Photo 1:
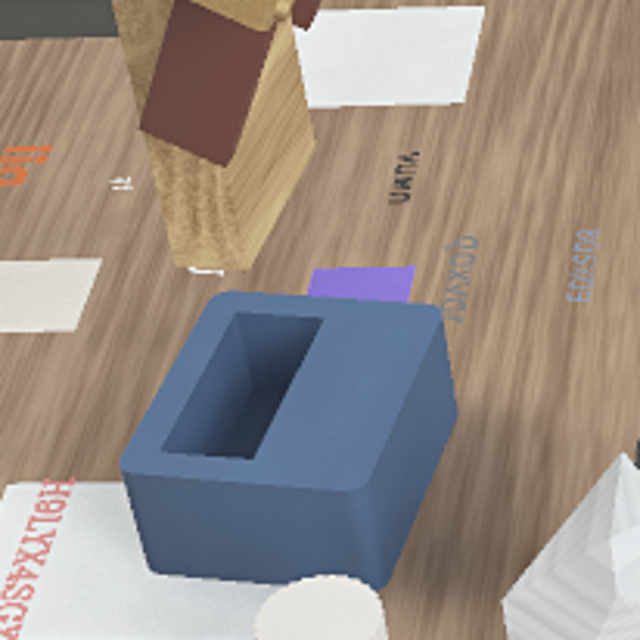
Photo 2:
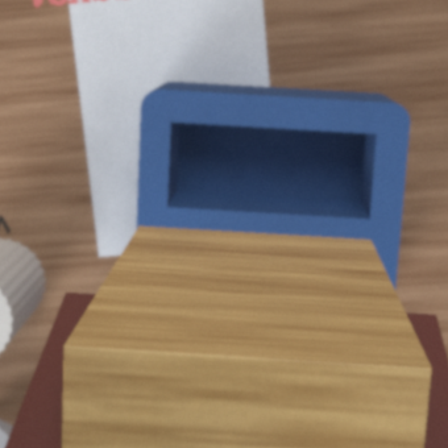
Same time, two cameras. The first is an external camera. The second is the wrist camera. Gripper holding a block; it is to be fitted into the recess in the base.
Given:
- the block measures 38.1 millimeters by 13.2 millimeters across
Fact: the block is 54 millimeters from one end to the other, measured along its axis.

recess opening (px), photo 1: [244, 383]
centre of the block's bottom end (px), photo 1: [248, 206]
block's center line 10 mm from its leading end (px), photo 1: [237, 158]
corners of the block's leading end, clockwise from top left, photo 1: [247, 145], [316, 149], [248, 272], [175, 267]
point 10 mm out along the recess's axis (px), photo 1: [234, 340]
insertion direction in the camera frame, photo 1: [0.07, 0.75, 0.66]
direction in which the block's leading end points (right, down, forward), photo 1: [0.07, 0.75, 0.66]
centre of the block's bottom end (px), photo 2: [252, 271]
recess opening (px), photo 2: [271, 171]
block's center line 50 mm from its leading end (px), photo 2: [244, 401]
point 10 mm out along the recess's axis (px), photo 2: [271, 179]
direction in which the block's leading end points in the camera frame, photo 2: [0.02, -0.17, 0.99]
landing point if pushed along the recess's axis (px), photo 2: [255, 215]
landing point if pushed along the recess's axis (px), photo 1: [288, 395]
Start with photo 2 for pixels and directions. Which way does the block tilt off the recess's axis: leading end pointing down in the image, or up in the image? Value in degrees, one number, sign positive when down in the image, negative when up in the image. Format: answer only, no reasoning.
0
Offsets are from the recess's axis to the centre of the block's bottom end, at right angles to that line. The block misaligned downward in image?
Yes
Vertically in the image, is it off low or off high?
Low
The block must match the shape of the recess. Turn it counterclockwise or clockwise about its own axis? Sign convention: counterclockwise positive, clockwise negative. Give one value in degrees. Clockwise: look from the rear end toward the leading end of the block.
0
